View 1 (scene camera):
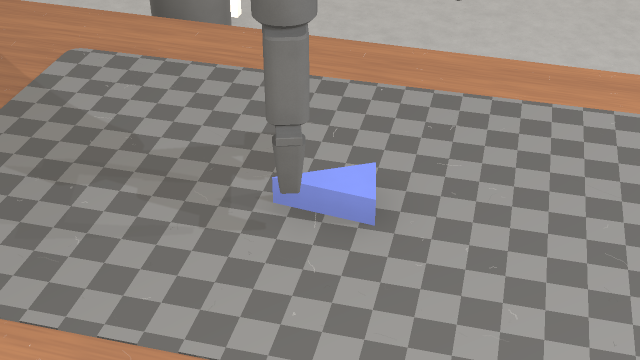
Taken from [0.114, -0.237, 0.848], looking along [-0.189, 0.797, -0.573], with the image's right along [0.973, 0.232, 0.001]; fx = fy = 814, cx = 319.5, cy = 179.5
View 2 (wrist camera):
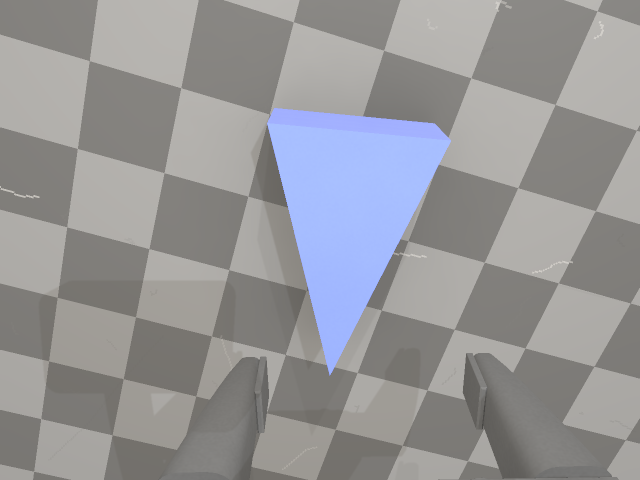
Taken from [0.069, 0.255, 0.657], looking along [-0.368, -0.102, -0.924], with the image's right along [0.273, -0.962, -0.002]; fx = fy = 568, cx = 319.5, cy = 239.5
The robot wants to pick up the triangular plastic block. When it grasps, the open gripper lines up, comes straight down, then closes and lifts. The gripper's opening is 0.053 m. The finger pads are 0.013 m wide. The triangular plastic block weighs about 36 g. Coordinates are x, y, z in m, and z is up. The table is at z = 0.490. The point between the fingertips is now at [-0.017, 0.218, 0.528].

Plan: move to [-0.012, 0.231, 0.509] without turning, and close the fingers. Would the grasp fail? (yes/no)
no
